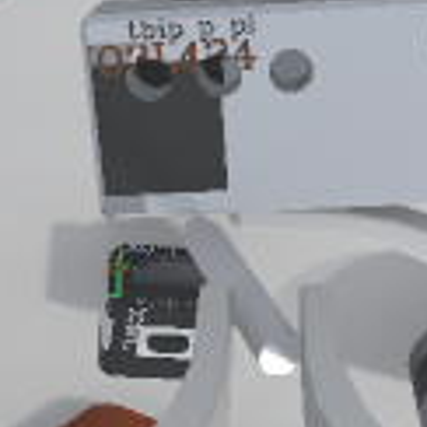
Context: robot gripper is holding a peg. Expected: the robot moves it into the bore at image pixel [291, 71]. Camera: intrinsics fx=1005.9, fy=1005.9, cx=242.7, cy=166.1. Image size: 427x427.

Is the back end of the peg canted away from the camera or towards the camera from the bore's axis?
Away
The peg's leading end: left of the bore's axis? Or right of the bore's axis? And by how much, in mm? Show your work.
Tip at [196, 226], bore at [291, 71]
Gap along the axis ≈ 1.1 mm
Pushed straight in, it lands at [197, 224]
Its miss has a component of 79.6 px left
Scale that way ≈ 6.87 px/mm
Offset = 79.6 / 6.87 = 11.6 mm
Final answer: 11.6 mm left
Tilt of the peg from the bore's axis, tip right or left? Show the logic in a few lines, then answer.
Tip at [196, 226]
30 mm back along its center line: [271, 338]
If it were straight, that would be at [178, 317]
The difference has a component of 94.0 px right
At about 8.24 px/mm, that's 94.0 / 8.24 = 11.4 mm
Its back end leans asin(11.4 / 30) = 22° that way, so its tip points left
Final answer: Left
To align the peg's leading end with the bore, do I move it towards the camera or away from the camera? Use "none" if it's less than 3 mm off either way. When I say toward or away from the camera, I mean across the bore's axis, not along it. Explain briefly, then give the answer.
Tip at [196, 226], bore at [291, 71]
Gap along the axis ≈ 1.1 mm
Pushed straight in, it lands at [197, 224]
Its miss has a component of 160.8 px away from the camera
Scale that way ≈ 6.58 px/mm
Offset = 160.8 / 6.58 = 24.4 mm
Final answer: Towards
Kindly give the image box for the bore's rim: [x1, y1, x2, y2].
[268, 49, 313, 92]
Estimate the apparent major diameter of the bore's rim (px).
45
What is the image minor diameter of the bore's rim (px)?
44
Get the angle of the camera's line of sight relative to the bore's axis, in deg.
12
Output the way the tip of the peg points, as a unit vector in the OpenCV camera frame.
[-0.35, -0.41, 0.85]
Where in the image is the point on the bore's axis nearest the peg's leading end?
[291, 72]
